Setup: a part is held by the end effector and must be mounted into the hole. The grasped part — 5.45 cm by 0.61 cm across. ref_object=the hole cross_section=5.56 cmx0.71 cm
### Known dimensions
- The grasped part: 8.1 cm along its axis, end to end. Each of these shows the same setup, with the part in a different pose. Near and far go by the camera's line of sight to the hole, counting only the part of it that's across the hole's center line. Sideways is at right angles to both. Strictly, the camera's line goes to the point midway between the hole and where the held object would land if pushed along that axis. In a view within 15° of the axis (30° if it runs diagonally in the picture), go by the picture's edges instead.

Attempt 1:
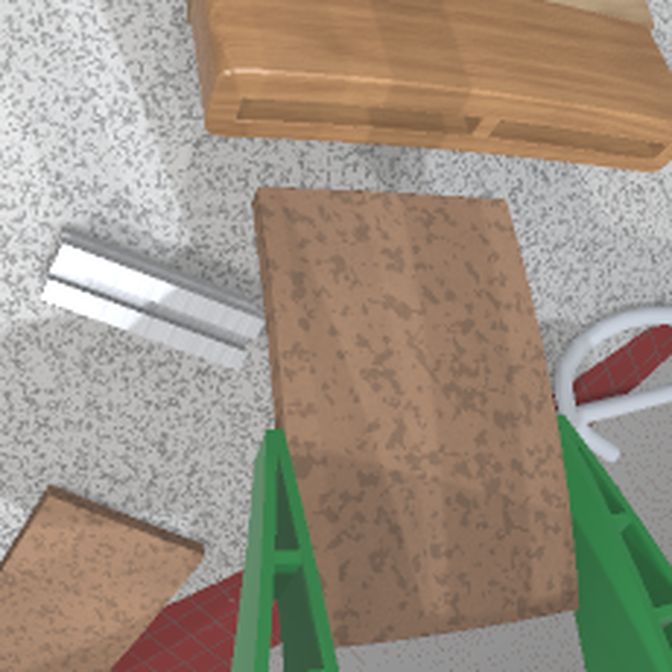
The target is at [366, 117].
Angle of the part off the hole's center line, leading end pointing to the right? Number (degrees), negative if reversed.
0

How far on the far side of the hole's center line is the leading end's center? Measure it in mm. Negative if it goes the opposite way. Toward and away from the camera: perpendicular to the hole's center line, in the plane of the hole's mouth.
0.0

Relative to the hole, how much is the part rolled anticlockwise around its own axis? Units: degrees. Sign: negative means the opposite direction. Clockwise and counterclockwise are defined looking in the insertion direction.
0
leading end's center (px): [385, 199]

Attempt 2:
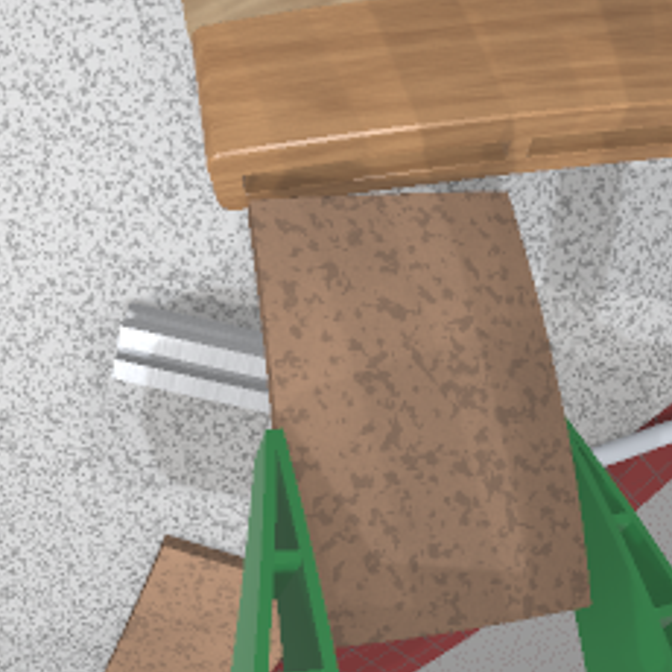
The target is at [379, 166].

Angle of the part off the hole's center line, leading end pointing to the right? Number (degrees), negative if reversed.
-1

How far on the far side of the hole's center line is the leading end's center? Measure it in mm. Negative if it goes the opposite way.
3.1

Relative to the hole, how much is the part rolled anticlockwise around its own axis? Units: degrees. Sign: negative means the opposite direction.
-11
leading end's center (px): [382, 201]

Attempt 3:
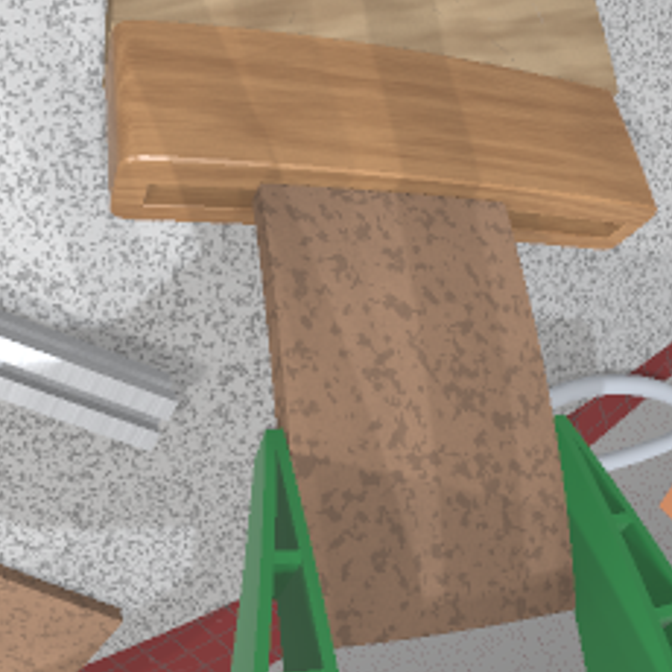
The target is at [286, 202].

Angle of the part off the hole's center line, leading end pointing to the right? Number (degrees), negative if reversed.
0

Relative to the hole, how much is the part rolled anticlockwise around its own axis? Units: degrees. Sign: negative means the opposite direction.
1
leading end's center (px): [385, 199]

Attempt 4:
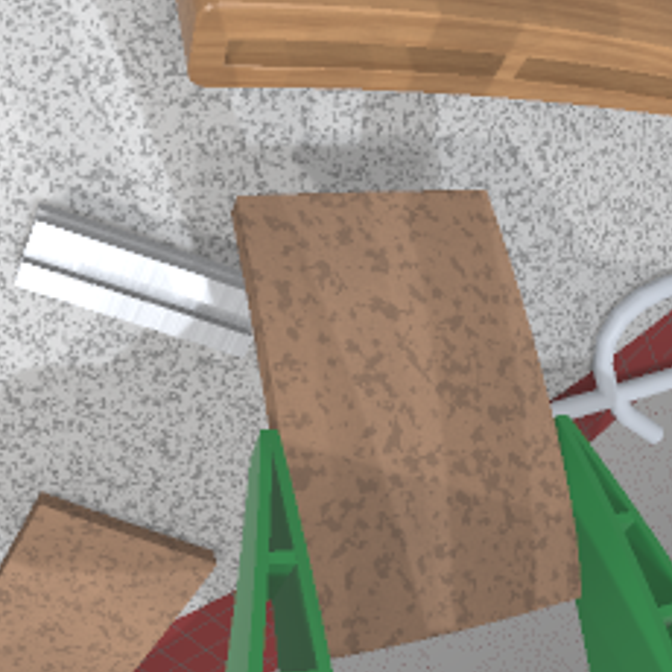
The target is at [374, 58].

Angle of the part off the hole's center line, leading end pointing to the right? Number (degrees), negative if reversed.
-2

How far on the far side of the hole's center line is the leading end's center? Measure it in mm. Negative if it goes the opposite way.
20.6

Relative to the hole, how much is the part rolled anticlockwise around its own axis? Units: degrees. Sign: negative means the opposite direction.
-2
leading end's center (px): [366, 199]

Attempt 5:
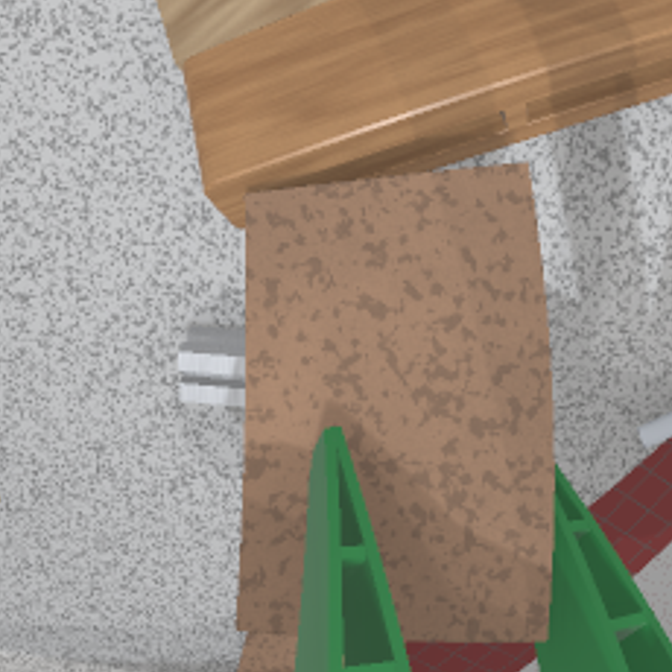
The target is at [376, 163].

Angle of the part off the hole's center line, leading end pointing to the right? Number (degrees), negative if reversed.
11

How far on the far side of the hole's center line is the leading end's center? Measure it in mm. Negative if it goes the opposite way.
-4.3

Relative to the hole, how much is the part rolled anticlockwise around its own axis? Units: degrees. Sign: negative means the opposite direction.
-4
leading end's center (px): [385, 182]

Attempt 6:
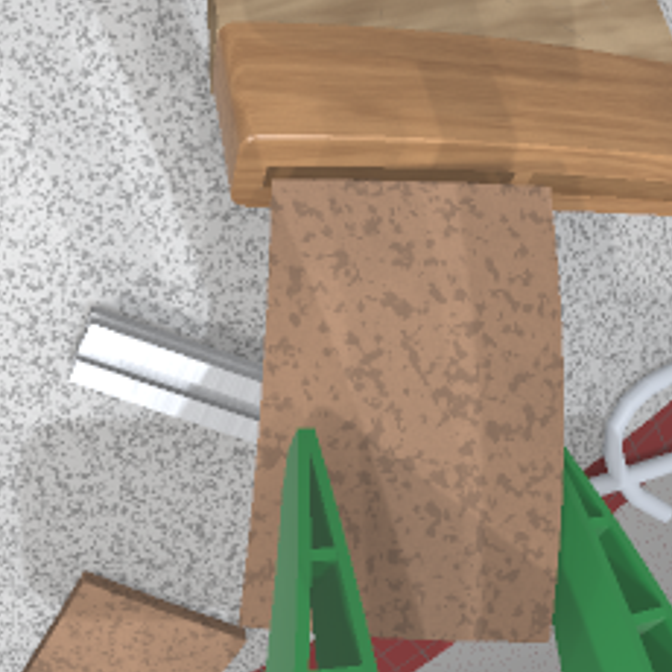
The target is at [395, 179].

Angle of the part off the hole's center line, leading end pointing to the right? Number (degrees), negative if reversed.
13

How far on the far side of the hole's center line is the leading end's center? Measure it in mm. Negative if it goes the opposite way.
-6.6

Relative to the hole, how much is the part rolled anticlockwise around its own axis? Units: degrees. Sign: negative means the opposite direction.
14
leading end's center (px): [412, 187]

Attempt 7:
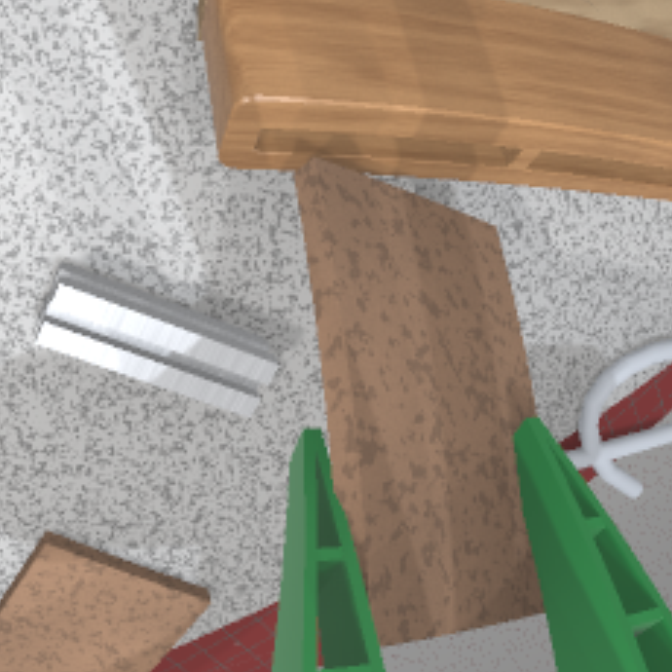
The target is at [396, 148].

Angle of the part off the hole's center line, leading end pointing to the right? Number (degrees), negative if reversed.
0

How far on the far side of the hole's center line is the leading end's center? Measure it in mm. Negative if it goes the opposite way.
11.2

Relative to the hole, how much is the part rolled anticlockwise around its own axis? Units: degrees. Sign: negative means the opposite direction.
-23
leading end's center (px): [406, 200]
